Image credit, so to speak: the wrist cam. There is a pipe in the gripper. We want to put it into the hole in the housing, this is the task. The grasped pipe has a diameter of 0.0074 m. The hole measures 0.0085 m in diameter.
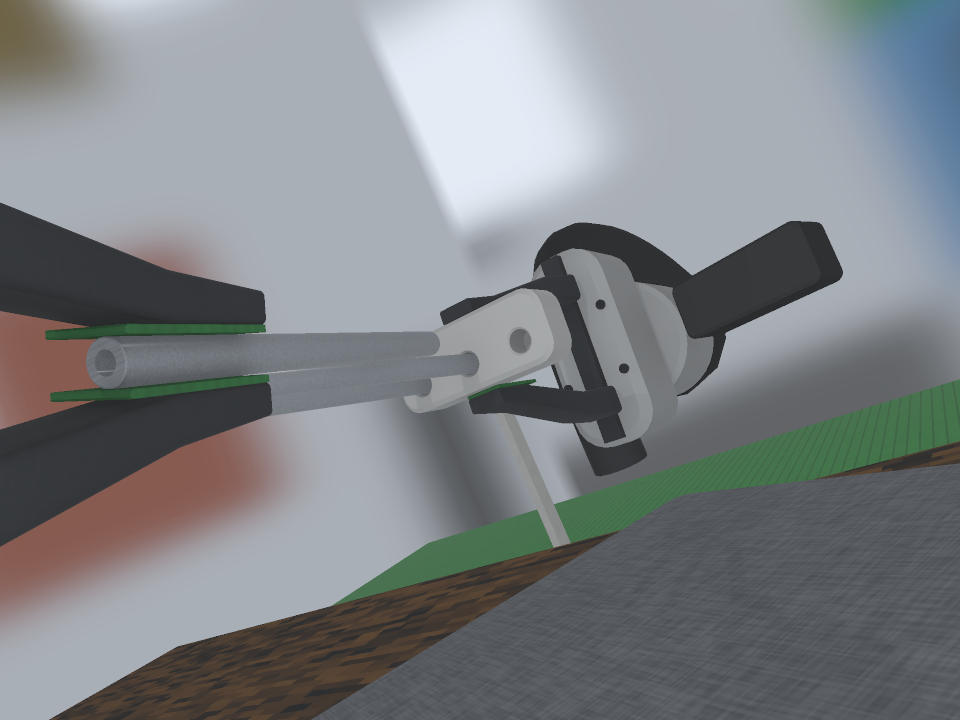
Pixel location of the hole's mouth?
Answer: (518, 341)

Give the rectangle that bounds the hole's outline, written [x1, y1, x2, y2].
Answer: [508, 328, 529, 353]

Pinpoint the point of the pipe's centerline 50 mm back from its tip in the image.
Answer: (344, 348)

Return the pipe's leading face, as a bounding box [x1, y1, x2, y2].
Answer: [417, 331, 440, 355]

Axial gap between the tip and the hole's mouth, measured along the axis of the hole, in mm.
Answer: 42.5 mm

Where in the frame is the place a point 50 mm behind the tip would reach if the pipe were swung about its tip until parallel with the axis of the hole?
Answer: (301, 349)

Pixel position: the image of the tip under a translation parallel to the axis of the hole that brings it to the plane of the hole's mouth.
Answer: (501, 340)

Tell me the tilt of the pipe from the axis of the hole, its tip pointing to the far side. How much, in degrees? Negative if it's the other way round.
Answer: 15

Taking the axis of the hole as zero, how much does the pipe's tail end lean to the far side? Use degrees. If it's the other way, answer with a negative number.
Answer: -15

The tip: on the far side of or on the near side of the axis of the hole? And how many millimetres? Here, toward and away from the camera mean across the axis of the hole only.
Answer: Far side, 7.0 mm

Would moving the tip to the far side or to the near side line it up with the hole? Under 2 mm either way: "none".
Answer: Near side
